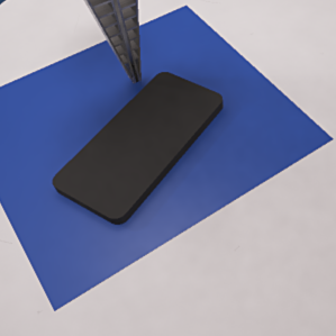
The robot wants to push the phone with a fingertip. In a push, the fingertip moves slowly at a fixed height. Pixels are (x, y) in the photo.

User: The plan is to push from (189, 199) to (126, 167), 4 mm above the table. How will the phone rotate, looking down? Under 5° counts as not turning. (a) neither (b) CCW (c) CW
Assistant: c
